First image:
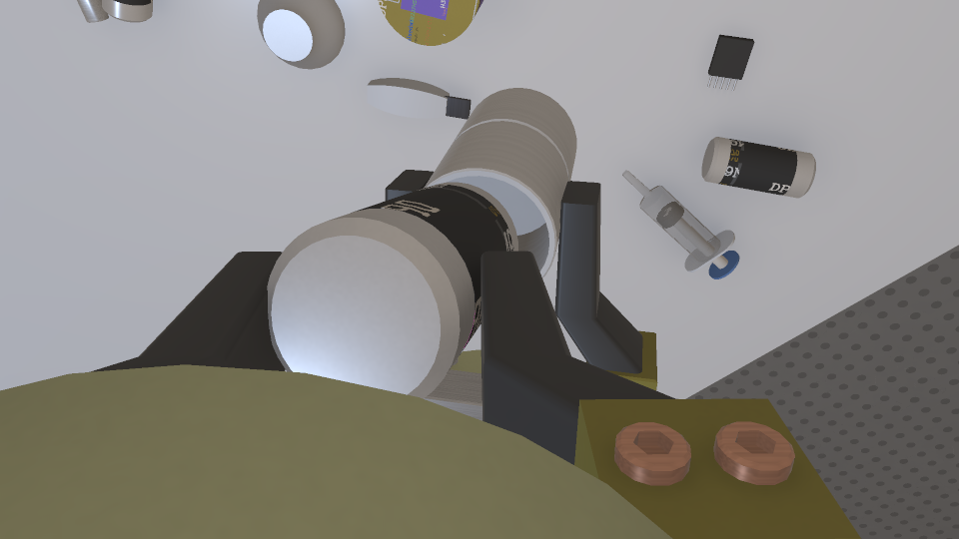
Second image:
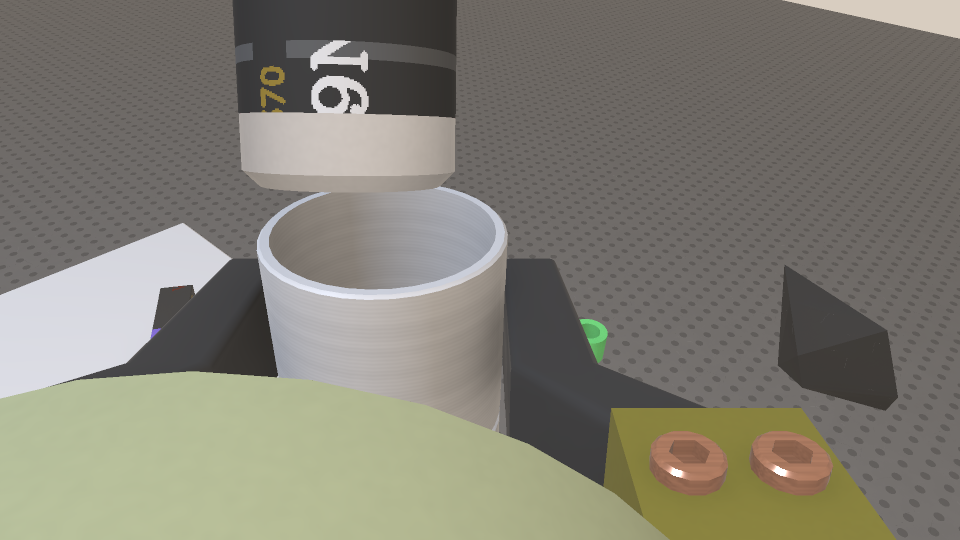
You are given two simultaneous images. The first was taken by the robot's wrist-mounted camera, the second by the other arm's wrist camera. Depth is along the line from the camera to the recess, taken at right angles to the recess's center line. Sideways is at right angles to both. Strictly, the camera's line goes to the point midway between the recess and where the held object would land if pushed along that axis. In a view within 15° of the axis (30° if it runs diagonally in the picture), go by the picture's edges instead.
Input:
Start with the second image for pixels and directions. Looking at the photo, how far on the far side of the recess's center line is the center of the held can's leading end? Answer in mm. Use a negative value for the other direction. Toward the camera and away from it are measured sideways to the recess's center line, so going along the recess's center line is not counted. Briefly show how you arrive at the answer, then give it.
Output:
The second image: leading end at (351, 185), recess at (384, 229)
The first image: leading end at (456, 245), recess at (481, 238)
Let g be the gap along the axis, d the offset away from the second image's camera, and s the offset to the right in the second image
s ≈ -3.9 mm
In the second image it looks 6.0 mm out along the axis: 0.89 g + 0.46 d + 0.01 s = 6.0
In the first image it looks 3.2 mm out along the axis: 0.52 g - 0.74 d - 0.43 s = 3.2
Solving: g = 5.8 mm, d = 2.0 mm
Final answer: 2.0
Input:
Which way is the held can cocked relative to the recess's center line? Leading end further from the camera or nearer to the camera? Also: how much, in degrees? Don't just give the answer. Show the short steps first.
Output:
If it were straight, the held can would be seen about 67° from end-on
It's seen about 86° from end-on
Its tail end leans 86 - 67 = 19° further from the camera, so its leading end points nearer to the camera
Final answer: 19° nearer
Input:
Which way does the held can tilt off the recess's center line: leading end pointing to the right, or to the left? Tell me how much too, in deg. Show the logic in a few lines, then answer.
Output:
Leading end at (351, 185)
20 mm back along its center line: (348, 24)
If it were straight, that would be at (338, 25)
The difference has a component of 9.5 px to the right
At about 8.45 px/mm, that's 9.5 / 8.45 = 1.1 mm
Its tail end leans asin(1.1 / 20) = 3° that way, so its leading end points to the left
Final answer: 3° left
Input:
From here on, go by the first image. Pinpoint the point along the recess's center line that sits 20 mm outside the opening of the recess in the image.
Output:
(461, 288)
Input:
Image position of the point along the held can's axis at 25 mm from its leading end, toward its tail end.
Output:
(424, 269)
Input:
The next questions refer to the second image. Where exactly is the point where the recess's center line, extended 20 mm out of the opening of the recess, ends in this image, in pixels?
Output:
(375, 79)
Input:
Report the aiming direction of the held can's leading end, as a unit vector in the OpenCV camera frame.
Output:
[-0.02, 0.98, 0.20]
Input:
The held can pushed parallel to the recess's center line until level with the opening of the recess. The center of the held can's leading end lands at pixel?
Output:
(354, 224)
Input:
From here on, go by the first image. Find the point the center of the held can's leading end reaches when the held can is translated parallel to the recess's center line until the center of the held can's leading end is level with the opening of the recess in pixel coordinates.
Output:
(462, 232)
